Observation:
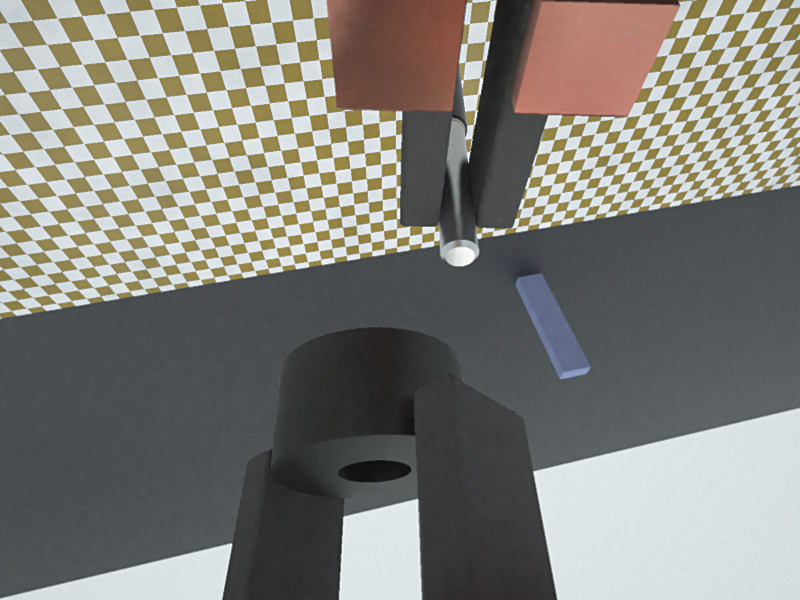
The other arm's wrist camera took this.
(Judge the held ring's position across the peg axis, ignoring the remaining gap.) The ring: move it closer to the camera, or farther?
Closer
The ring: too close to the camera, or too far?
Too far
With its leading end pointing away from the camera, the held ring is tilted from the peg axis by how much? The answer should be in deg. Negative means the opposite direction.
0
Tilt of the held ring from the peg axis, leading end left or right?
Left
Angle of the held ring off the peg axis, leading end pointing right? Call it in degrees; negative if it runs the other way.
-4
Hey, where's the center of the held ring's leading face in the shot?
(372, 374)
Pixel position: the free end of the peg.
(459, 256)
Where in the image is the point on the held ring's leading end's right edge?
(460, 368)
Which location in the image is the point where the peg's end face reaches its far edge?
(458, 266)
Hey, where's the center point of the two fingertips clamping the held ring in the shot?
(373, 434)
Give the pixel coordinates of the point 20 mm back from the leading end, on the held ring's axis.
(374, 462)
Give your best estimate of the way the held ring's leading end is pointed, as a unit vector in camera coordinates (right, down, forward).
[-0.06, -0.80, 0.59]
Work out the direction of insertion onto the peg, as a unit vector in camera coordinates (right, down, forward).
[0.01, -0.81, 0.59]
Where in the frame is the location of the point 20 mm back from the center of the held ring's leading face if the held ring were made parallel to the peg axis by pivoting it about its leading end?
(367, 463)
